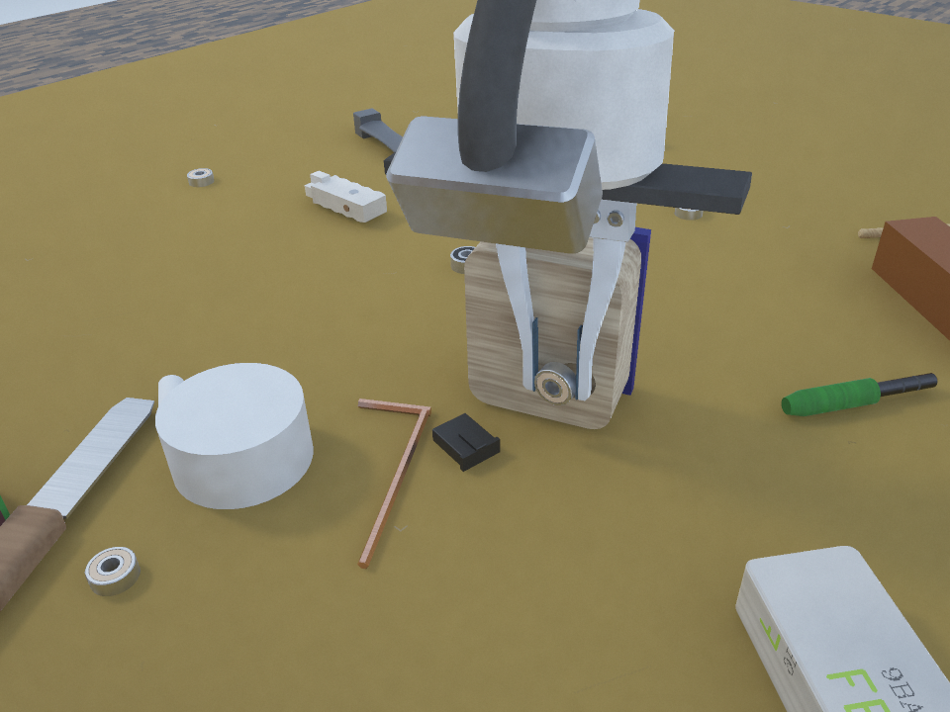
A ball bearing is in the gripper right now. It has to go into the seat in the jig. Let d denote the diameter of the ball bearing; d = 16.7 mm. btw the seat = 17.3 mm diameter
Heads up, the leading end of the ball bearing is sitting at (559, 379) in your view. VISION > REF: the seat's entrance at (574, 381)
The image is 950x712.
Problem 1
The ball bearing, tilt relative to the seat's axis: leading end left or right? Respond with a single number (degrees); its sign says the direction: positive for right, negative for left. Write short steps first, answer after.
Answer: Leading end at (559, 379)
10 mm back along its center line: (547, 393)
If it were straight, that would be at (551, 394)
The difference has a component of 4.1 px left
At about 2.59 px/mm, that's 4.1 / 2.59 = 1.6 mm
Its tail end leans asin(1.6 / 10) = 9° that way, so its leading end points right
Answer: 9
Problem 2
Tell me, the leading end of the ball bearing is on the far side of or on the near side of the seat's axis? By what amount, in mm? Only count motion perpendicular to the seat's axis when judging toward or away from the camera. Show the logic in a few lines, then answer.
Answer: Leading end at (559, 379), seat at (574, 381)
Gap along the axis ≈ 4.3 mm
Pushed straight in, it lands at (563, 373)
Its miss has a component of 1.2 px to the near side
Scale that way ≈ 1.91 px/mm
Offset = 1.2 / 1.91 = 0.6 mm
Answer: 0.6 mm to the near side
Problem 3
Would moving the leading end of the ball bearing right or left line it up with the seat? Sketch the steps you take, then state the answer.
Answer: Leading end at (559, 379), seat at (574, 381)
Gap along the axis ≈ 4.3 mm
Pushed straight in, it lands at (563, 373)
Its miss has a component of 13.5 px left
Scale that way ≈ 2.52 px/mm
Offset = 13.5 / 2.52 = 5.4 mm
Answer: right
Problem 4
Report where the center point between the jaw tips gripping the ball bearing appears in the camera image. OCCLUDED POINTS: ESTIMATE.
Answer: (556, 393)
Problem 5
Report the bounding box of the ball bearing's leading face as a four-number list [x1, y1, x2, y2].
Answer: [541, 361, 578, 397]
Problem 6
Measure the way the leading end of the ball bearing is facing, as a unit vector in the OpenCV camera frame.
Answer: [0.54, -0.51, 0.67]
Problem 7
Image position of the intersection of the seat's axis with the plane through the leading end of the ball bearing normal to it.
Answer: (571, 387)
